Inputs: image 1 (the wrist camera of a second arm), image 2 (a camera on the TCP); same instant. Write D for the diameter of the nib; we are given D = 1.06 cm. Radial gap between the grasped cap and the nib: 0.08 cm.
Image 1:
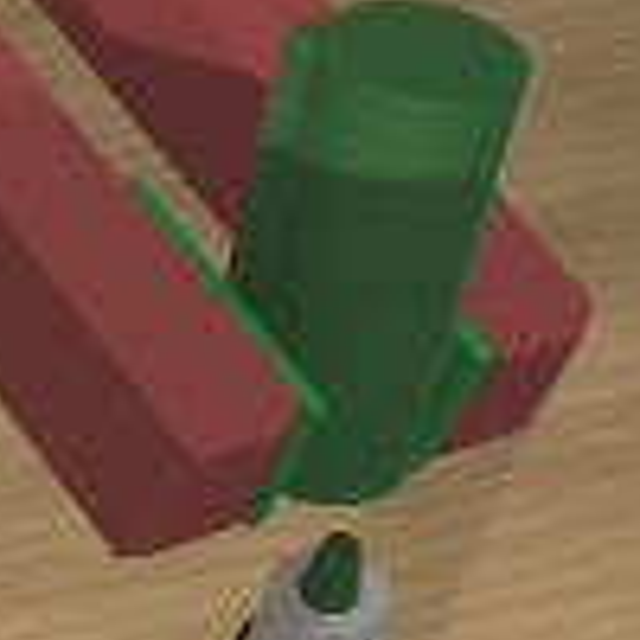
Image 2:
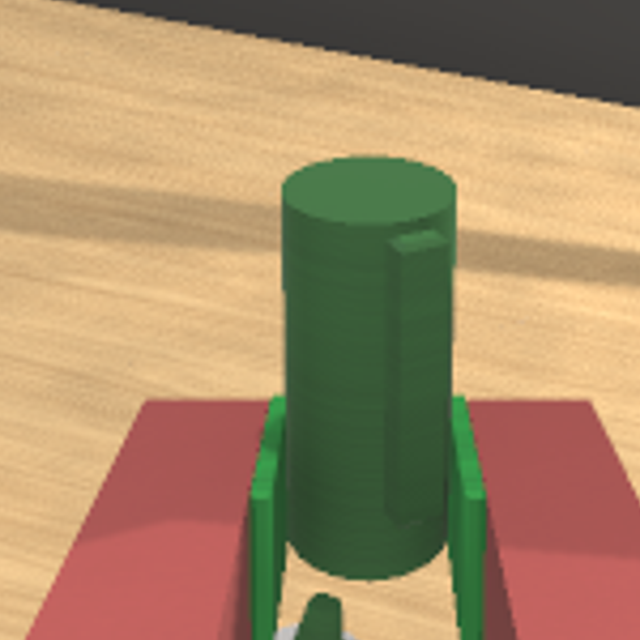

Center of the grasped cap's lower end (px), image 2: [367, 532]
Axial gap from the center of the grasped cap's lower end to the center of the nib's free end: 0.9 cm
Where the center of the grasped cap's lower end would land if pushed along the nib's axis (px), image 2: [353, 622]
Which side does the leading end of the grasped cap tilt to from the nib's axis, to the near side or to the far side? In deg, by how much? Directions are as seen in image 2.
Far side, 8 degrees
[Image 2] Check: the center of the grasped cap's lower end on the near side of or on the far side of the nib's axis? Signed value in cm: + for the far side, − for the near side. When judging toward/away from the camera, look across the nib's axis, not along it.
-0.3
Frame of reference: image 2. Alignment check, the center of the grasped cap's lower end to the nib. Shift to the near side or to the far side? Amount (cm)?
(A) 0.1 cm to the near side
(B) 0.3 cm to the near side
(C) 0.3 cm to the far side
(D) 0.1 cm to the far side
C
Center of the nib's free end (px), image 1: [341, 545]
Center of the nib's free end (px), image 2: [325, 602]
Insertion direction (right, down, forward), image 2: [-0.15, 0.96, 0.25]
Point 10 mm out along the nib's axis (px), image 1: [367, 456]
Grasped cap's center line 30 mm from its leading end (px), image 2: [369, 229]
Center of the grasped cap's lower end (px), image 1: [315, 452]
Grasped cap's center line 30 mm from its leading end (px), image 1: [410, 98]
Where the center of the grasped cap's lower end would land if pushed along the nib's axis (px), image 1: [293, 535]
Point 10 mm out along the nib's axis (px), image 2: [340, 506]
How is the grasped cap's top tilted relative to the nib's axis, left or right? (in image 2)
Left
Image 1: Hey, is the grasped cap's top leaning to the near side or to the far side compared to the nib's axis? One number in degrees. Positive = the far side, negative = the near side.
11
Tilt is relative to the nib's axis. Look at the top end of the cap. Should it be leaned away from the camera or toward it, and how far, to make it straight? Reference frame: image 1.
Toward the camera, 11 degrees
